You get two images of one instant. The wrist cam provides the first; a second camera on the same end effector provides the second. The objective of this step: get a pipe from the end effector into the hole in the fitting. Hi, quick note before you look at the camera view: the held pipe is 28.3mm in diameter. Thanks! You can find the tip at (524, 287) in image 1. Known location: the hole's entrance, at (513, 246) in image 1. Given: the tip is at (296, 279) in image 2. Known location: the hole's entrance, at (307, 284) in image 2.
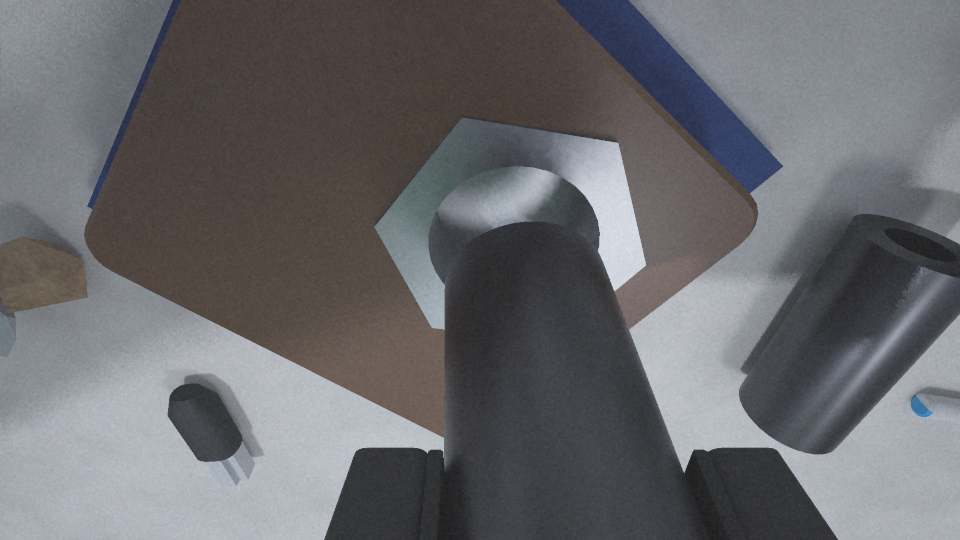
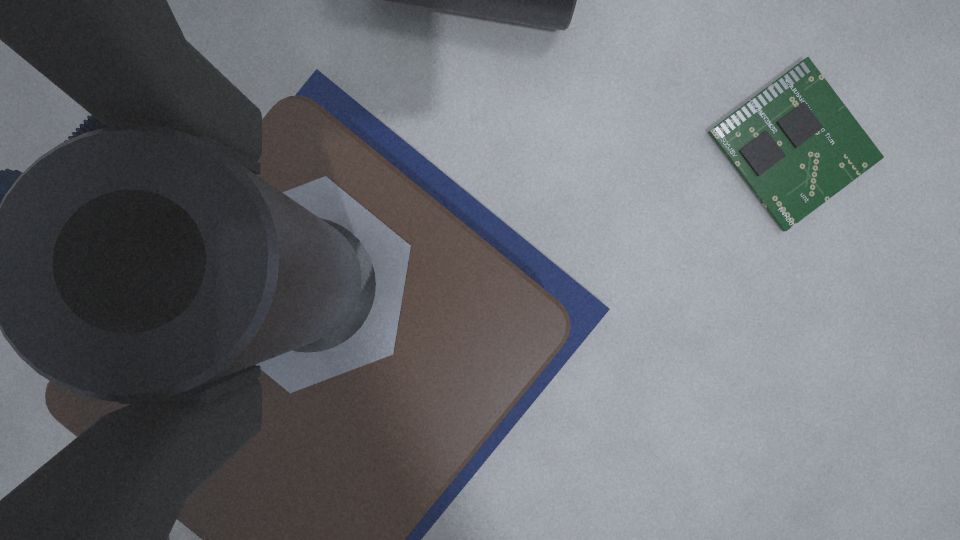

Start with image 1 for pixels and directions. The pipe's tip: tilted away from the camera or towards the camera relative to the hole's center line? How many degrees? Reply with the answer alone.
towards, 6°
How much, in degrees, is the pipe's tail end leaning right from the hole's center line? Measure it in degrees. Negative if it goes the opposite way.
2
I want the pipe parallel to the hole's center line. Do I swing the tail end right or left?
left
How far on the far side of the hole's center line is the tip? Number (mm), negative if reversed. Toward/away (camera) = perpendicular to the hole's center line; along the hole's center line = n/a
2
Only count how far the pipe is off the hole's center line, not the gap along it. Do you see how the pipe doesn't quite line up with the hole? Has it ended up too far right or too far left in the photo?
It's ended up too far right.
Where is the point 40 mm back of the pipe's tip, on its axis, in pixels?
(566, 520)
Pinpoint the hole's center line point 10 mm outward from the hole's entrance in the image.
(516, 276)
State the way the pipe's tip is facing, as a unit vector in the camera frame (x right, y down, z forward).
[-0.05, -0.64, 0.77]
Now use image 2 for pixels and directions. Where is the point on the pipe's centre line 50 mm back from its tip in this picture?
(183, 267)
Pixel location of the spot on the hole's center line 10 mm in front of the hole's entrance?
(292, 285)
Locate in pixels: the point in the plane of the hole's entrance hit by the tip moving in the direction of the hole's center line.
(313, 279)
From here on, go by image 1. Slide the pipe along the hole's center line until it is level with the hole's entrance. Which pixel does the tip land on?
(520, 252)
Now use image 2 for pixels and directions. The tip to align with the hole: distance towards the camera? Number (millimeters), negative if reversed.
-2
